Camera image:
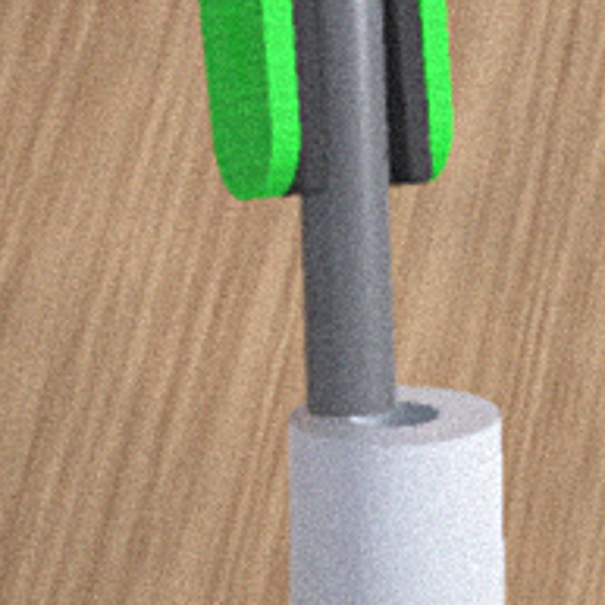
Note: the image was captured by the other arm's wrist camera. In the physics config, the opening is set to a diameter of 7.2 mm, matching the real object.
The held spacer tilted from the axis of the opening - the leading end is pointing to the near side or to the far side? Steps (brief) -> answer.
If it were straight, the held spacer would be seen about 75° from end-on
It's seen about 80° from end-on
Its rear end leans 80 - 75 = 5° to the far side, so its leading end points to the near side
Answer: near side
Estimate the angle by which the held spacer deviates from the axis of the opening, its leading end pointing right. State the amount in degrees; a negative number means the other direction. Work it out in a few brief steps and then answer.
Leading end at (351, 408)
20 mm back along its center line: (342, 141)
If it were straight, that would be at (348, 142)
The difference has a component of 6.2 px left
At about 13.03 px/mm, that's 6.2 / 13.03 = 0.5 mm
Its rear end leans asin(0.5 / 20) = 1° that way, so its leading end points right
Answer: 1
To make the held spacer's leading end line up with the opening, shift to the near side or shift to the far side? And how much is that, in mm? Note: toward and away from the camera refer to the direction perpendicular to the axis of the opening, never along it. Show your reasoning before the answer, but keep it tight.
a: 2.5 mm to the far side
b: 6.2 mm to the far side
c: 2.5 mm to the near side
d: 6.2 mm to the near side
Leading end at (351, 408), opening at (394, 413)
Gap along the axis ≈ 1.1 mm
Pushed straight in, it lands at (352, 424)
Its miss has a component of 9.4 px to the near side
Scale that way ≈ 3.73 px/mm
Offset = 9.4 / 3.73 = 2.5 mm
Answer: a
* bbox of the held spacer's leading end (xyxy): [306, 400, 397, 417]
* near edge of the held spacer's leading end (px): (351, 417)
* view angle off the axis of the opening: 74 deg
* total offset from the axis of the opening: 4.1 mm
